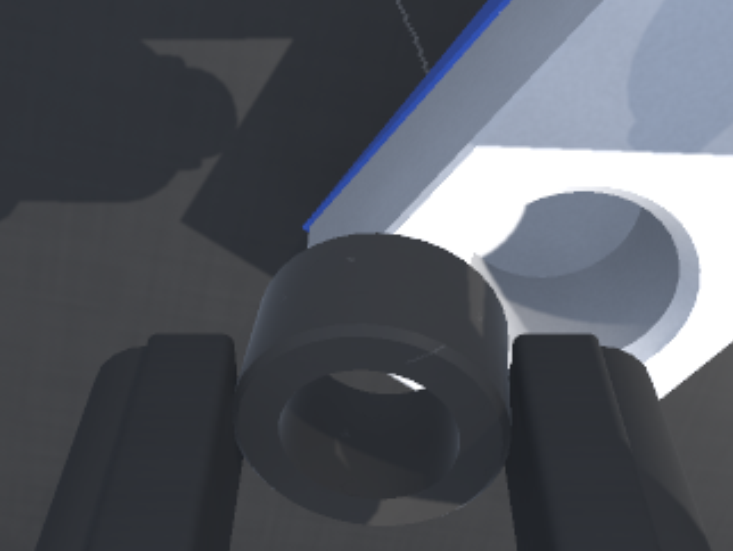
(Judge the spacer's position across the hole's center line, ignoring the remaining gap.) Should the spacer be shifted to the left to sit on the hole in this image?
No
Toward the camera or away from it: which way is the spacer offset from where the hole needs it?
Toward
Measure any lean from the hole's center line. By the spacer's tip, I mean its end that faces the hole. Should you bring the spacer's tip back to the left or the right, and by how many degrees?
The left, 6°
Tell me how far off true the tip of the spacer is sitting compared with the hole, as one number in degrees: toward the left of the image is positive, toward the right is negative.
-6°
